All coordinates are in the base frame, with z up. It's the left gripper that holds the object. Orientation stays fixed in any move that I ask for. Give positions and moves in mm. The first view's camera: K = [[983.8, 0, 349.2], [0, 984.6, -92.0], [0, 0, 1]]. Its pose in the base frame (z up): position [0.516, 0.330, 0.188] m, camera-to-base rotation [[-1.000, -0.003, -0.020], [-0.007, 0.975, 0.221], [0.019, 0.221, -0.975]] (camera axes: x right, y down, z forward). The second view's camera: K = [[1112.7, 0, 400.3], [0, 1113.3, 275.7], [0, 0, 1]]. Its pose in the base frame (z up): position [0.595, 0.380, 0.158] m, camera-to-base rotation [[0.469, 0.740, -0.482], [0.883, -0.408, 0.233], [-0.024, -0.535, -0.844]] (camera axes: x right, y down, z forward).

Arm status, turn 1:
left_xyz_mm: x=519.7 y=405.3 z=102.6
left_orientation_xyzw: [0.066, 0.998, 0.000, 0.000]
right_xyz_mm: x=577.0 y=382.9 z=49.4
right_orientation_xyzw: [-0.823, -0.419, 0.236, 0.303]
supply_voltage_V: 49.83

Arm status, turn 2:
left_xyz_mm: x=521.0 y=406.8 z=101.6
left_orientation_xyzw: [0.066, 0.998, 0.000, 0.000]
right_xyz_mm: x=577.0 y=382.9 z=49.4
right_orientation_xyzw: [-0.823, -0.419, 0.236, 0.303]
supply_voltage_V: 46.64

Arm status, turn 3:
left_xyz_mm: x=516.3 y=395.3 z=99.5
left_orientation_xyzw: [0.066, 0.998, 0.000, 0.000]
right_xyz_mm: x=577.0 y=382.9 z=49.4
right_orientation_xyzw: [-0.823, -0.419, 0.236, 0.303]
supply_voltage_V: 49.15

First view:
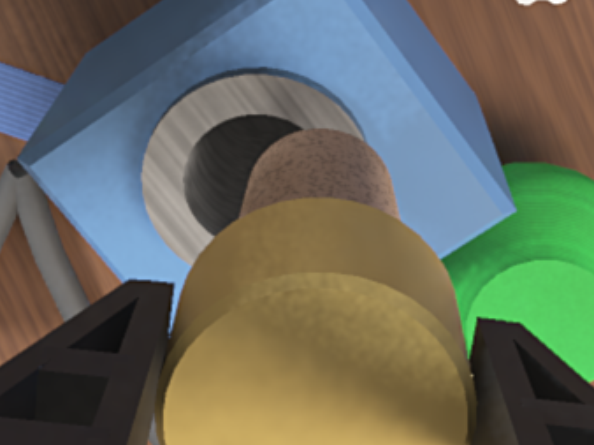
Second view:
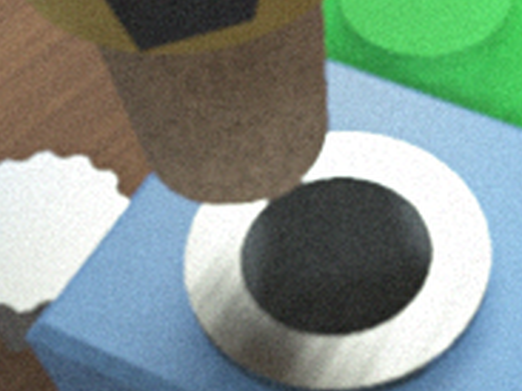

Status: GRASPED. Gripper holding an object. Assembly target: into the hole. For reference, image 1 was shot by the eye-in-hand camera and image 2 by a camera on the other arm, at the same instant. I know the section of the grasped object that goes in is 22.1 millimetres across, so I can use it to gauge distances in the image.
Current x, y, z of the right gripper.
x=577.0 y=382.9 z=49.4
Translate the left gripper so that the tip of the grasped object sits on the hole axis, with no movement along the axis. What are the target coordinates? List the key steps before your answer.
Now at x=516.3 y=395.3 z=99.5
Move by x=9.8 y=6.1 z=0.0
x: 516.3 + 9.8 = 526.1
y: 395.3 + 6.1 = 401.4
z: 99.5 + 0.0 = 99.5
=> x=526.1 y=401.4 z=99.5
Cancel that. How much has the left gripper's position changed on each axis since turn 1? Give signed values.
x=-3.4 y=-10.0 z=-3.1
